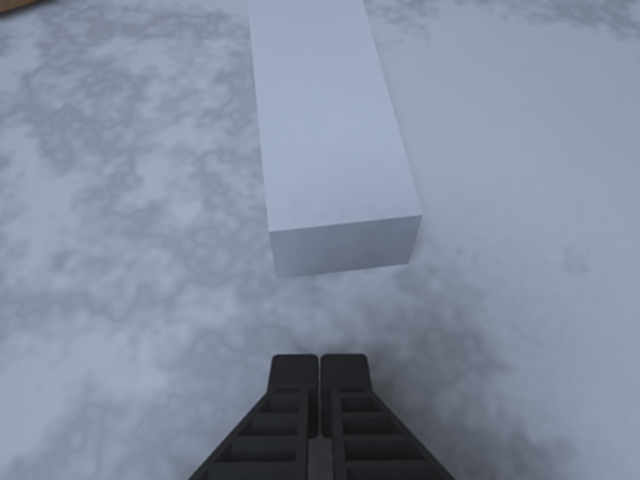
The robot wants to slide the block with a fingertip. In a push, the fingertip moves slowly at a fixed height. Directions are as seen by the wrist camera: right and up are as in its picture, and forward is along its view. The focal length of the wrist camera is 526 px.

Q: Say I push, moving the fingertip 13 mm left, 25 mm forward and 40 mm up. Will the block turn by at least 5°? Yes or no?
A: Yes
